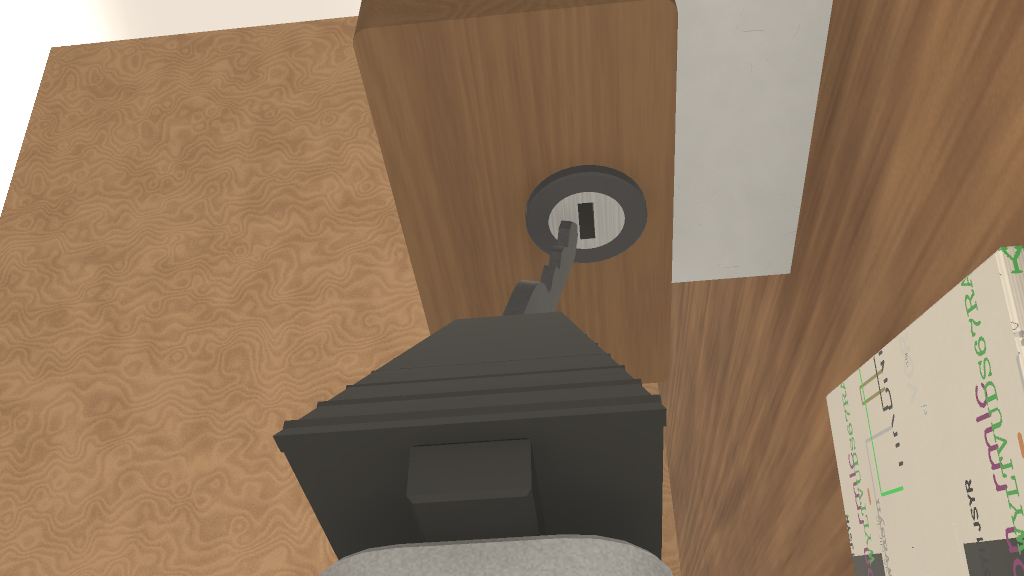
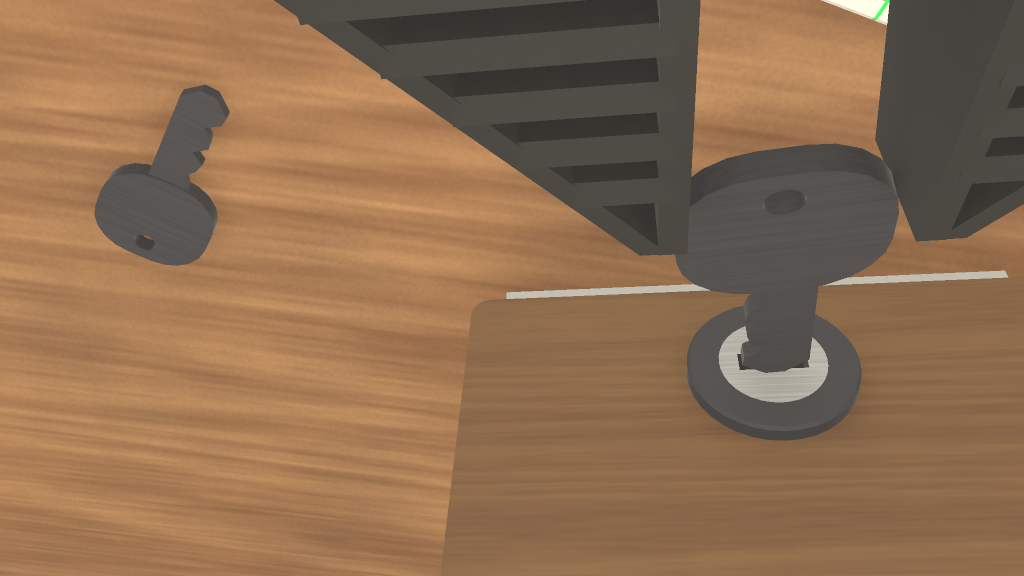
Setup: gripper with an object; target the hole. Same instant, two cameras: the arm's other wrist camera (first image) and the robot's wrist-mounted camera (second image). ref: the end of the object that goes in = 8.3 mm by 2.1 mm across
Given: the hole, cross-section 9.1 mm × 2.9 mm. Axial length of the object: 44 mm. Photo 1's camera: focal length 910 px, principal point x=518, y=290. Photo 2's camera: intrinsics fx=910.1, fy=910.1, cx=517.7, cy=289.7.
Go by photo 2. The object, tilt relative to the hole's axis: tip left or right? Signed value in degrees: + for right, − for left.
2

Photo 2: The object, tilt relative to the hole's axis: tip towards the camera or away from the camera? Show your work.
Tip at x=774, y=364
30 mm back along its center line: x=779, y=243
If it were straight, that would be at x=798, y=182
The difference has a component of 52.4 px towards the camera
At about 5.99 px/mm, that's 52.4 / 5.99 = 8.7 mm
Its rear end leans asin(8.7 / 30) = 17° that way, so its tip points away from the camera
=> Away

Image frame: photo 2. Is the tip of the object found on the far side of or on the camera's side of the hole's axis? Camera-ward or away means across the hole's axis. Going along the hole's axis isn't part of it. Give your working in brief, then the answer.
Photo 2: tip at x=774, y=364, hole at x=772, y=360
Photo 1: tip at x=572, y=229, hole at x=586, y=221
Let g be the gap along the axis, d the offset away from photo 2's camera, and s the offset to the right in photo 2
s ≈ 0.2 mm
In photo 2 it looks -0.5 mm out along the axis: 0.67 g + 0.74 d = -0.5
In photo 1 it looks -2.8 mm across the axis (right is positive): 0.97 d - 0.26 s = -2.8
Solving: g = 2.4 mm, d = -2.8 mm
=> Camera's side
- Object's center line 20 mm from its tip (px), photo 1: x=544, y=299
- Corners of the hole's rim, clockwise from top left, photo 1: x=577, y=203, x=593, y=202, x=595, y=238, x=580, y=239
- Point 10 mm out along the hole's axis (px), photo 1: x=590, y=258
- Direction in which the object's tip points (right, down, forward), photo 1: [0.27, -0.64, 0.72]
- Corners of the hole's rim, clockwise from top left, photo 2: x=737, y=354, x=805, y=351, x=809, y=367, x=739, y=370
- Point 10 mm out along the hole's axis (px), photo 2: x=779, y=309
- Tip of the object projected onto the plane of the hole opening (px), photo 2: x=772, y=377
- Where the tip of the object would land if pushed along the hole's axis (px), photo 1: x=571, y=220

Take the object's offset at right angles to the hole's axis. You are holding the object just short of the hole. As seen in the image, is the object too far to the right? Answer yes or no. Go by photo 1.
No

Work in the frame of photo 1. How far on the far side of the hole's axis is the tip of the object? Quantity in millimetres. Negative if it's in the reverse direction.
-0.5
